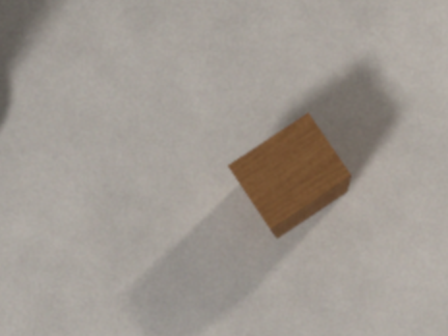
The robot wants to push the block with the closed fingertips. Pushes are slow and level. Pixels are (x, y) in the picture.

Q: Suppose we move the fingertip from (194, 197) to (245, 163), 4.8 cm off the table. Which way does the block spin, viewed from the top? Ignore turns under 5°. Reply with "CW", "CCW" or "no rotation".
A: CW
